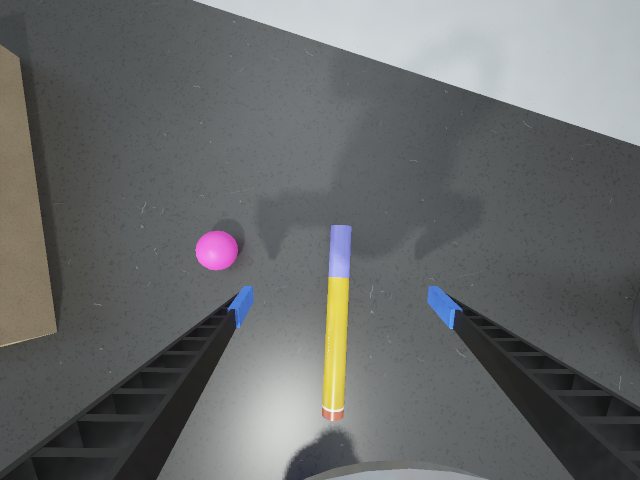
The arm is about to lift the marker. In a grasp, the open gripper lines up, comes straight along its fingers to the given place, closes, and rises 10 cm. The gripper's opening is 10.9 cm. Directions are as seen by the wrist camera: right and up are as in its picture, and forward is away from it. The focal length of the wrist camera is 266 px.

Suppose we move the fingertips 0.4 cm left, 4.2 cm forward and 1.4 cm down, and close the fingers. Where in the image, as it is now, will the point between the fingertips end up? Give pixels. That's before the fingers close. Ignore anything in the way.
[331, 301]

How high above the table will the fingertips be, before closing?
0.4 cm

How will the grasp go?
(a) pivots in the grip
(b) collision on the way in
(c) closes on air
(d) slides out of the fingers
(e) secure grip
e
